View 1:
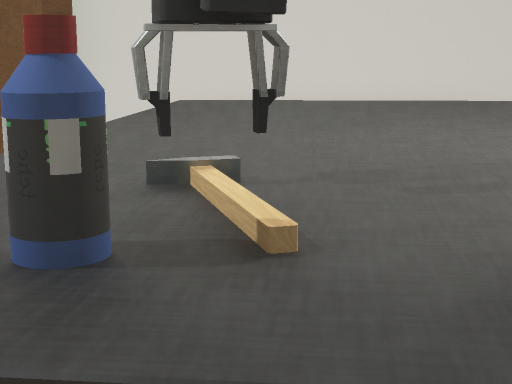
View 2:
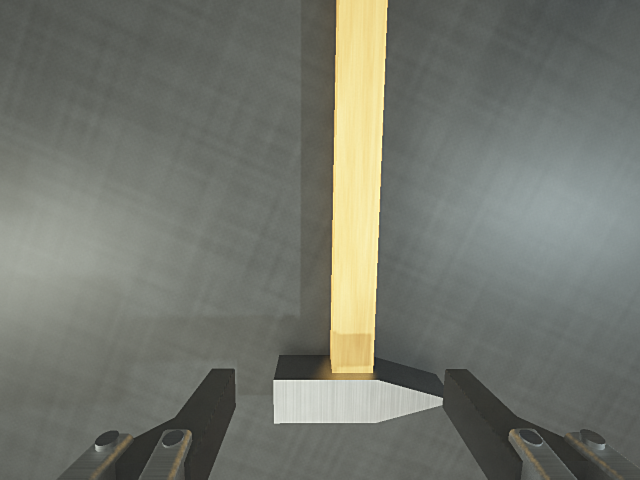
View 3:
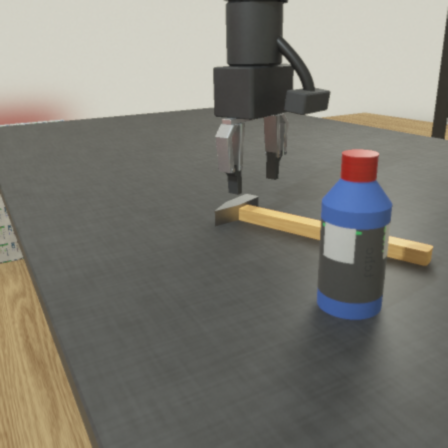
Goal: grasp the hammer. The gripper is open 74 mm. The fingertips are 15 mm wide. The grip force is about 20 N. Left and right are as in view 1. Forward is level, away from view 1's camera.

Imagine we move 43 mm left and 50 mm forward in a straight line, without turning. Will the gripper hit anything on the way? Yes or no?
No
